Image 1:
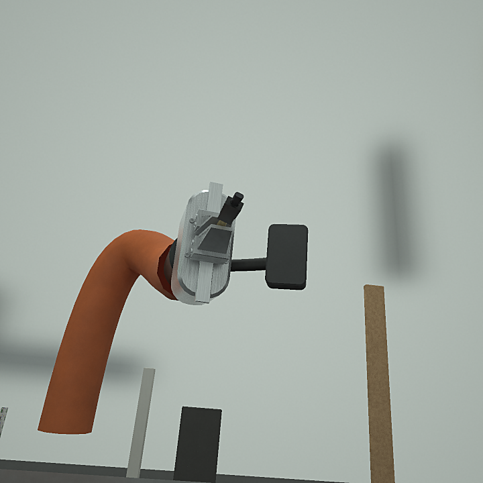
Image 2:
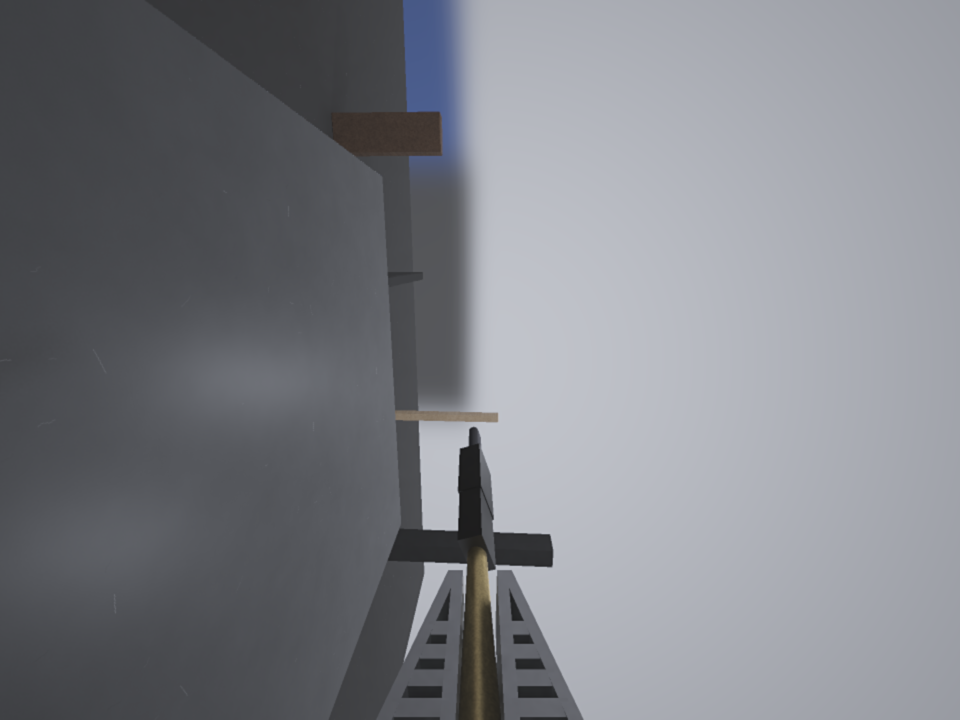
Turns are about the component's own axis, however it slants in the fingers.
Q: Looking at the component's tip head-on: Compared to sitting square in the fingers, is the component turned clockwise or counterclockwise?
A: Clockwise
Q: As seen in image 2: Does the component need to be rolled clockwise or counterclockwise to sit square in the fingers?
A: Clockwise
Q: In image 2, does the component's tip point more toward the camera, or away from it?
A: Away
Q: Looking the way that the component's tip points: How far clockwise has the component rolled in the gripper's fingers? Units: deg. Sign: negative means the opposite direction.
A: -17
